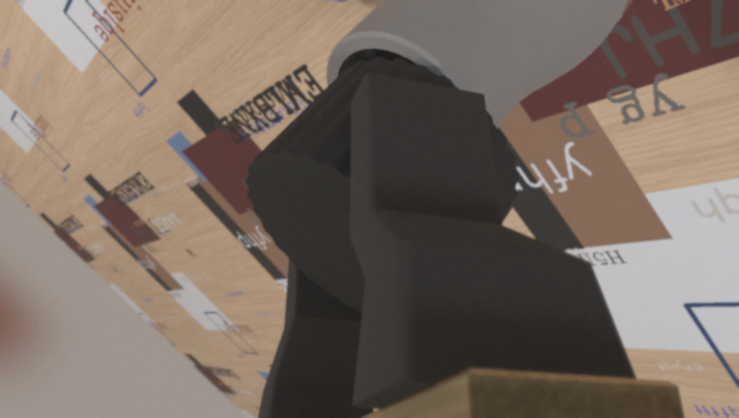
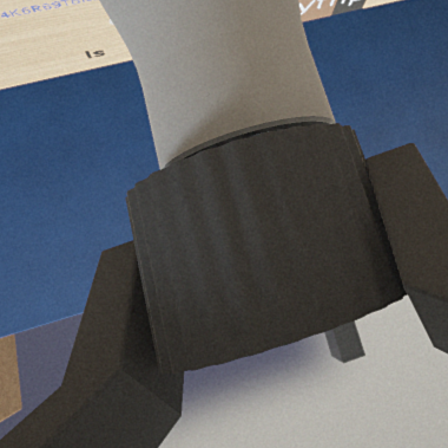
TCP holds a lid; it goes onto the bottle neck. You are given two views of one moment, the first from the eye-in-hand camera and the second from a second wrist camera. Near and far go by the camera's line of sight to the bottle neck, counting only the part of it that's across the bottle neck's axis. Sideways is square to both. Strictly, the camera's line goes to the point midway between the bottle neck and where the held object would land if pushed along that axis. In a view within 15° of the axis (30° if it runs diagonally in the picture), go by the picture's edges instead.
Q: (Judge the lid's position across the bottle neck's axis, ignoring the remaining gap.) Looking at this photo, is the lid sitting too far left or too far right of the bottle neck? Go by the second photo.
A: It's sitting too far left.
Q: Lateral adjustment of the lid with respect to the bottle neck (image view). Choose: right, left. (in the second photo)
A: Right
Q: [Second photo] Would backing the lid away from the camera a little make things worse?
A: No
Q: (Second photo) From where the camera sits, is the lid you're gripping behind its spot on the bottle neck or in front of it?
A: In front
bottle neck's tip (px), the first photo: (397, 112)
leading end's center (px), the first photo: (419, 150)
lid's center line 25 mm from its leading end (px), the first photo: (347, 236)
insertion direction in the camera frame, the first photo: [0.55, -0.67, 0.50]
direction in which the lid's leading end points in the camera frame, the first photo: [0.55, -0.67, 0.50]
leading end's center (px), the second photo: (243, 168)
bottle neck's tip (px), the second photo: (251, 154)
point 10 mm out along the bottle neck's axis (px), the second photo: (265, 203)
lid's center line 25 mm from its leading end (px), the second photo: (283, 310)
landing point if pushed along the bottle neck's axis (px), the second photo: (238, 148)
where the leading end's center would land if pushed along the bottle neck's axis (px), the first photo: (428, 138)
